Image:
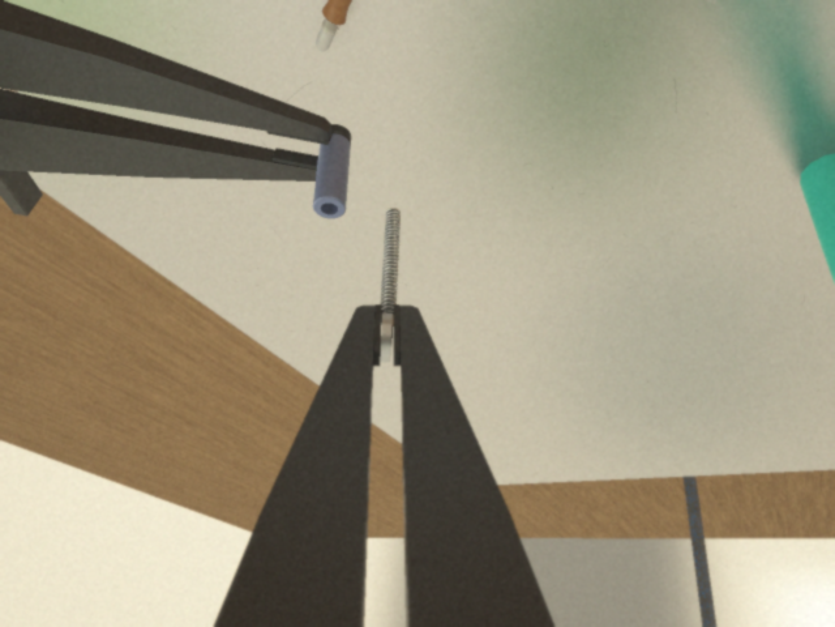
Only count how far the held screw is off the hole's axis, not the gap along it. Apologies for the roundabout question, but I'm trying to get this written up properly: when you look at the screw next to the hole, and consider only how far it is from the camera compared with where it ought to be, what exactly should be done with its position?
Move it farther from the camera
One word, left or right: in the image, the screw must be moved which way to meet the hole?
left
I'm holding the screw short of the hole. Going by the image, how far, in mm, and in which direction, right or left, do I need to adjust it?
16.5 mm, left
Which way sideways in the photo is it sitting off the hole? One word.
right
